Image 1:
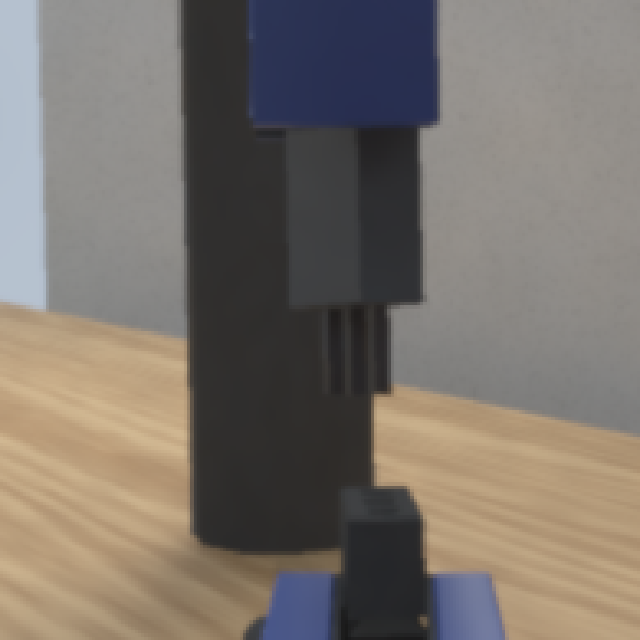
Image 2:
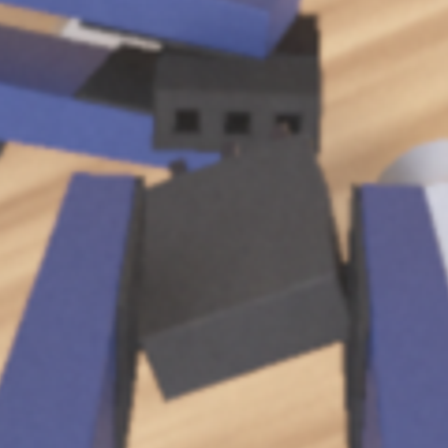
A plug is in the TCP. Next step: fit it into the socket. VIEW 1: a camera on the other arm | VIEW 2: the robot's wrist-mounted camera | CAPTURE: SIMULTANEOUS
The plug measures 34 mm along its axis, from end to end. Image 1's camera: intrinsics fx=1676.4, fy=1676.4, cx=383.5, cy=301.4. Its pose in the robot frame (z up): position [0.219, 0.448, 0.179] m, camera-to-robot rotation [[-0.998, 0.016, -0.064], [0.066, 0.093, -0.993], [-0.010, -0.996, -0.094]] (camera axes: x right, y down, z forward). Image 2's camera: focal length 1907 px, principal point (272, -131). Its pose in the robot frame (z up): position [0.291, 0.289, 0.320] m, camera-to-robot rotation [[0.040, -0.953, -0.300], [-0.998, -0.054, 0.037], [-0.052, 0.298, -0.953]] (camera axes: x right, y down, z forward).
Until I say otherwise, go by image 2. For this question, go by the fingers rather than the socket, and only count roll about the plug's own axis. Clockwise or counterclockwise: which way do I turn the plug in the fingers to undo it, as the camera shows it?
clockwise
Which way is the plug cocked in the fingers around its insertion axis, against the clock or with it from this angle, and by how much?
Against the clock, 21.4°
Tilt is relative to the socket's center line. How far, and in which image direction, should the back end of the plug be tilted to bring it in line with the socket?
4.2° to the left
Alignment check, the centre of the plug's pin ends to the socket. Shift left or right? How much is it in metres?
right, 0.0006 m
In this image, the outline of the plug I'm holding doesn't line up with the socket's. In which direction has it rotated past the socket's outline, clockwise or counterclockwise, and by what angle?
Counterclockwise, 21.4°.
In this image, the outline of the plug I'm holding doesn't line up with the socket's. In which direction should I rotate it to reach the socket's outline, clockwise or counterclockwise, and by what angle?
Clockwise, 21.4°.
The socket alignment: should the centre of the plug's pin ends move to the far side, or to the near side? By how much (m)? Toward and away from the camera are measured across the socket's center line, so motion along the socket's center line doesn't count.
far side, 0.0020 m
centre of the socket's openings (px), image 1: (379, 500)
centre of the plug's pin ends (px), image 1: (356, 394)
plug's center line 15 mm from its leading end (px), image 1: (352, 228)
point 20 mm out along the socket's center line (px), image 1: (376, 280)
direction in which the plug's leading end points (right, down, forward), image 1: [0.02, 1.00, -0.02]
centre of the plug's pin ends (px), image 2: (229, 149)
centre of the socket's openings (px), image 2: (236, 124)
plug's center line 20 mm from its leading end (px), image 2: (240, 252)
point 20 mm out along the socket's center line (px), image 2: (231, 219)
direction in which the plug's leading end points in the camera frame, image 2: [-0.07, -0.30, 0.95]
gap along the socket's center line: 0.0098 m
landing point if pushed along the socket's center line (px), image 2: (232, 106)
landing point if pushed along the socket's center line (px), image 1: (358, 502)
